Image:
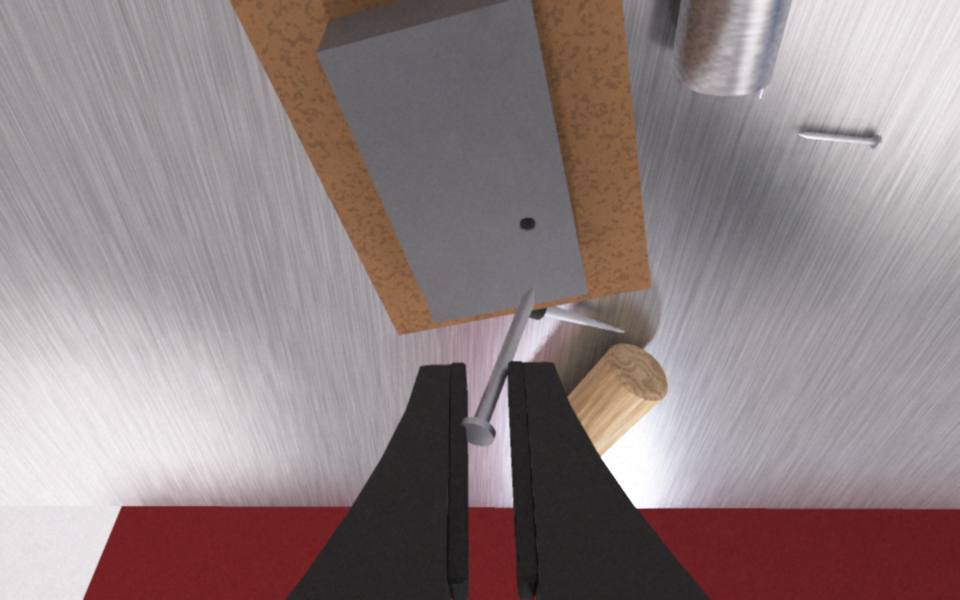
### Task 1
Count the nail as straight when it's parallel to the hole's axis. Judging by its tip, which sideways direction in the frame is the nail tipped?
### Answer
Right
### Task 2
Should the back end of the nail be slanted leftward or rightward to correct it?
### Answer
It should be slanted rightward.
